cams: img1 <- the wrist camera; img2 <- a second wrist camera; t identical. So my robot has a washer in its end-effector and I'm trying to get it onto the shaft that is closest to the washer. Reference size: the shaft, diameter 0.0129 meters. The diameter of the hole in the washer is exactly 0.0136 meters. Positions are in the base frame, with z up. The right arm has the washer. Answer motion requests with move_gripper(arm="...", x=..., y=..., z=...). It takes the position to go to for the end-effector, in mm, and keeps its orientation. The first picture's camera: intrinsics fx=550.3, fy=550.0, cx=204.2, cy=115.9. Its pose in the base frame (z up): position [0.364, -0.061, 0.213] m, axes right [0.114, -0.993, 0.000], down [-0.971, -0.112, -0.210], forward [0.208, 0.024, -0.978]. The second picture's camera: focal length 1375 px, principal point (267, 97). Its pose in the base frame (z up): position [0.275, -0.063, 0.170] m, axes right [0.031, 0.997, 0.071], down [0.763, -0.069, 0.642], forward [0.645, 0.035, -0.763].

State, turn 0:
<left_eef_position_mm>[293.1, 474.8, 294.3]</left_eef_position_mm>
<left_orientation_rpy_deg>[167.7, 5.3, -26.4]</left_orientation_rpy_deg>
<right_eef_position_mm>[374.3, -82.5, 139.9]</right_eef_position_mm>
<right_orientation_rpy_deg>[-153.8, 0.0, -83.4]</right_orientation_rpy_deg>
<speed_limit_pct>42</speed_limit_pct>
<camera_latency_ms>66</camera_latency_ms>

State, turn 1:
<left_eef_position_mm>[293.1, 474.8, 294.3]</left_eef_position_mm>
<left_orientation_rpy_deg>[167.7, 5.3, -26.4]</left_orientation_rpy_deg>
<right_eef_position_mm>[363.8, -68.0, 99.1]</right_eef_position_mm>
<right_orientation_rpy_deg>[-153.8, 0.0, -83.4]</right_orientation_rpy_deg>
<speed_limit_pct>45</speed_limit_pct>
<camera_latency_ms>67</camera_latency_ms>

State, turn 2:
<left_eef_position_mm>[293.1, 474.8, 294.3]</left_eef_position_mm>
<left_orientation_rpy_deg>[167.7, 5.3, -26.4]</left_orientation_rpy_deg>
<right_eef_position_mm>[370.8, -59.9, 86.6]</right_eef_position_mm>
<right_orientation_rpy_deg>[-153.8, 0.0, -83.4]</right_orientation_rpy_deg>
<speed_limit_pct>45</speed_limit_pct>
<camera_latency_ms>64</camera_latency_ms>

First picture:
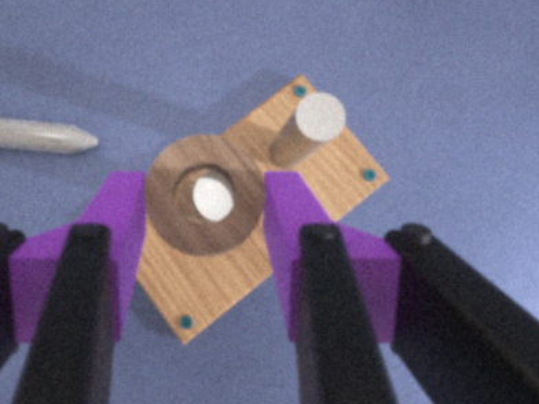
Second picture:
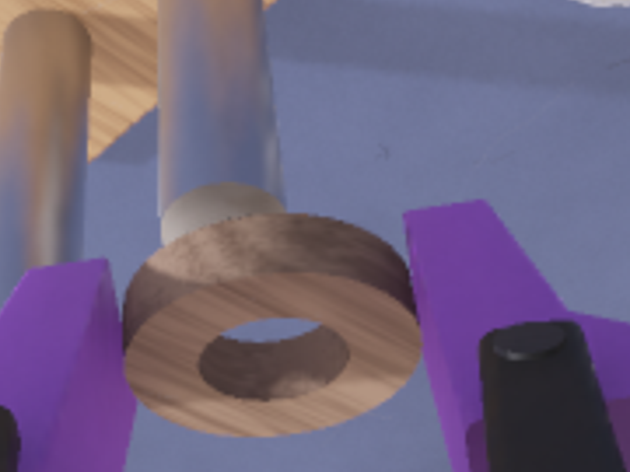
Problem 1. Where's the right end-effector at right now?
[370.8, -59.9, 86.6]
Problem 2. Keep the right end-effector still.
move_gripper(arm="right", x=370.8, y=-59.9, z=86.6)
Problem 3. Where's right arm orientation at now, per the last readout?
[-153.8, 0.0, -83.4]
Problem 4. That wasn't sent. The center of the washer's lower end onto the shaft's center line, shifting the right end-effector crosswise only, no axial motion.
move_gripper(arm="right", x=372.7, y=-63.4, z=86.6)
